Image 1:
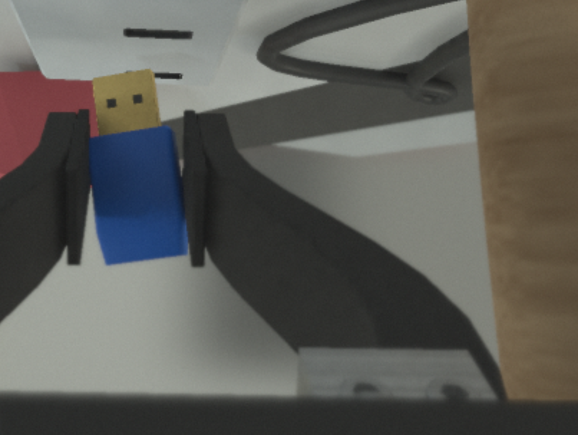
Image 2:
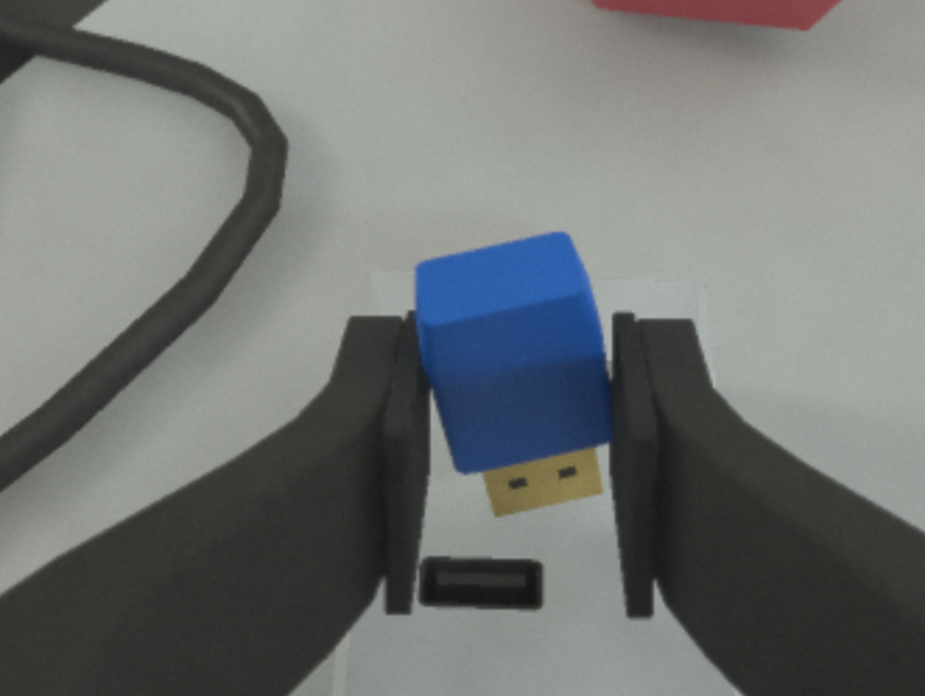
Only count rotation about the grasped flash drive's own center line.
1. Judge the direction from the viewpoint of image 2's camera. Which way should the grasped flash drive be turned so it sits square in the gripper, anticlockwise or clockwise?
Clockwise

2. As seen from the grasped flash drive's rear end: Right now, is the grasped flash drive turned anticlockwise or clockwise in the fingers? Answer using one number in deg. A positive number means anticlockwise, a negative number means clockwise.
10

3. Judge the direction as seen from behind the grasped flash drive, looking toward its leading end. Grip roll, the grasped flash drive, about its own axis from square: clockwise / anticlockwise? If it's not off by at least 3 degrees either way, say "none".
Anticlockwise

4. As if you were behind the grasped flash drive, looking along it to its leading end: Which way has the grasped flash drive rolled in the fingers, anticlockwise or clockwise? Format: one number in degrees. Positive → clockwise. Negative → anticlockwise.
-10
